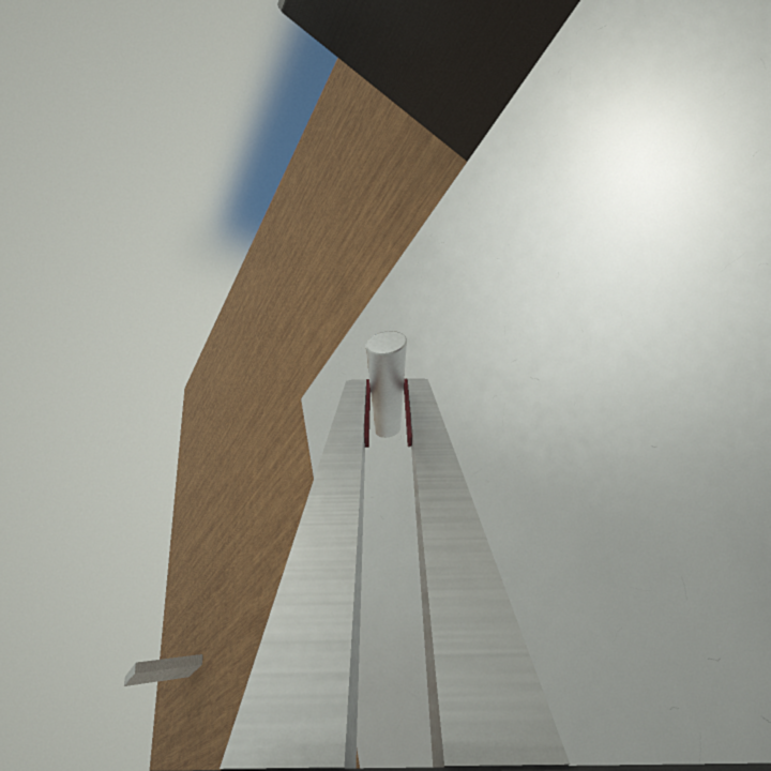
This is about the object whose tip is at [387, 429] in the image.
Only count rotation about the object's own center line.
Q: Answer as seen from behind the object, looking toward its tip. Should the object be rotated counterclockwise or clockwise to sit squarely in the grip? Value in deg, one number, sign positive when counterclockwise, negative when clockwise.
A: -13
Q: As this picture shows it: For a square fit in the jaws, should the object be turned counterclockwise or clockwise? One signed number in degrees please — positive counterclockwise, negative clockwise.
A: -13
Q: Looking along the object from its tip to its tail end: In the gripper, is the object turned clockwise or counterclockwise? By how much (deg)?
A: 13° clockwise
